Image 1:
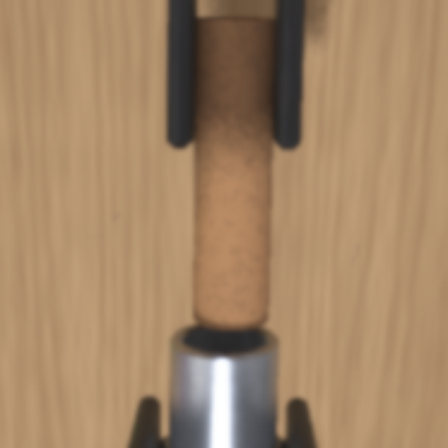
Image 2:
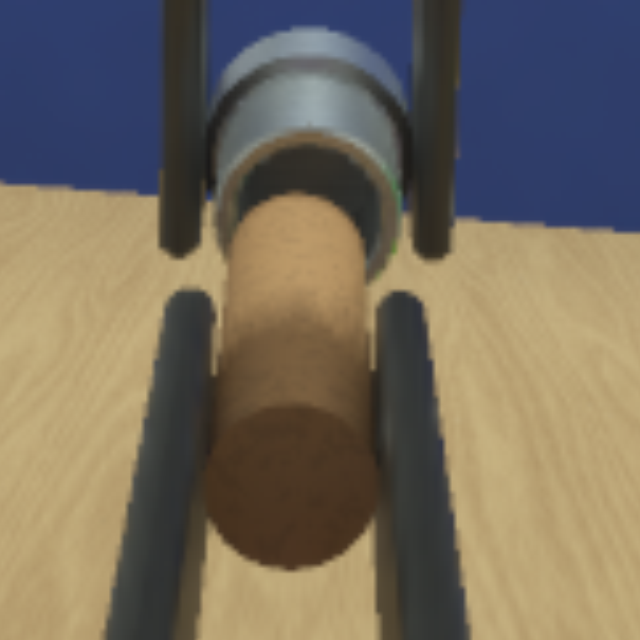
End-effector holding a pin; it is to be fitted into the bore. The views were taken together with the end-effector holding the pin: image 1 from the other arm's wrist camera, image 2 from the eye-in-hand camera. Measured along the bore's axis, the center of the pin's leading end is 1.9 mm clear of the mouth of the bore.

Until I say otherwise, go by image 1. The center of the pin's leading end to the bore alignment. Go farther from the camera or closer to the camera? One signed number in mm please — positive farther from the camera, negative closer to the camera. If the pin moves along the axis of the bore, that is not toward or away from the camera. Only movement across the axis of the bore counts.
-2.4
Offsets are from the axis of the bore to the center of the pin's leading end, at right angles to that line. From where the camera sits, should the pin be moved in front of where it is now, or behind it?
in front
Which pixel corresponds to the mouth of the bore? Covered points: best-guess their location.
[224, 337]
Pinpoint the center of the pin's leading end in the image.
[230, 317]
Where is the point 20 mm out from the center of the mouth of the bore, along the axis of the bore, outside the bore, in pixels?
[227, 184]
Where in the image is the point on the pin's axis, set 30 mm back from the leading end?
[234, 87]
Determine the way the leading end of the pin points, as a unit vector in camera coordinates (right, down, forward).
[-0.02, 0.98, 0.20]
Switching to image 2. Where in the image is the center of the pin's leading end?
[296, 259]
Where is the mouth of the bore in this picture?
[307, 219]
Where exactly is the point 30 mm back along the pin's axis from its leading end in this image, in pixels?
[292, 425]
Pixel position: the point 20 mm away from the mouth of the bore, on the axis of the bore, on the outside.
[306, 319]
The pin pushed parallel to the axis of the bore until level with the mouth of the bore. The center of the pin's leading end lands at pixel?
[296, 250]
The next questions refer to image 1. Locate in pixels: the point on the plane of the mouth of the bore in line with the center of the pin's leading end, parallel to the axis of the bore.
[230, 331]
